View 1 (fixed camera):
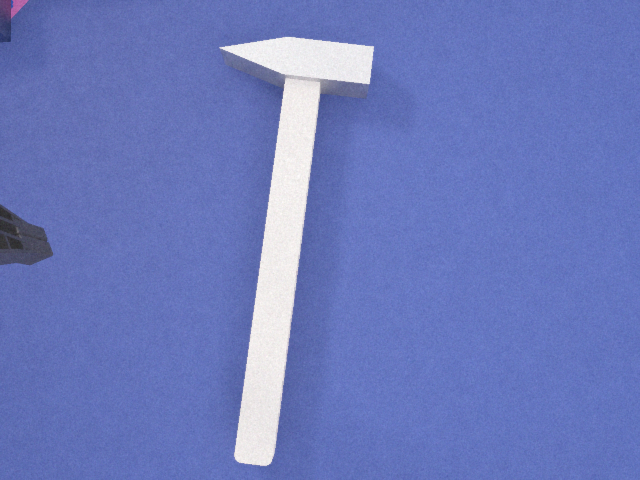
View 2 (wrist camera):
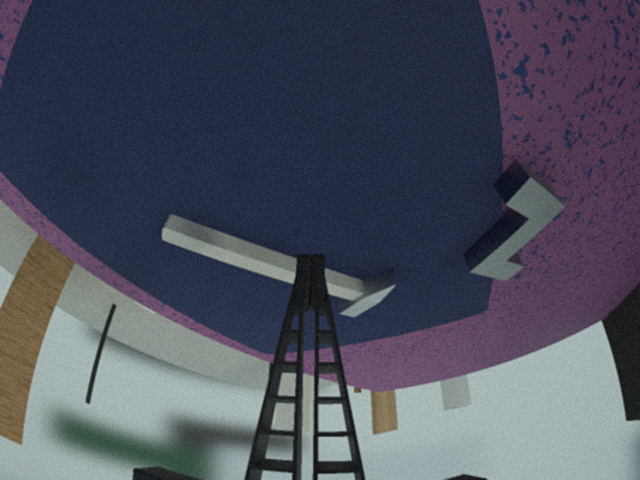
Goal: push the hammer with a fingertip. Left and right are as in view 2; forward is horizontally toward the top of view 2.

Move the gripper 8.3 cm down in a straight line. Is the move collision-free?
No
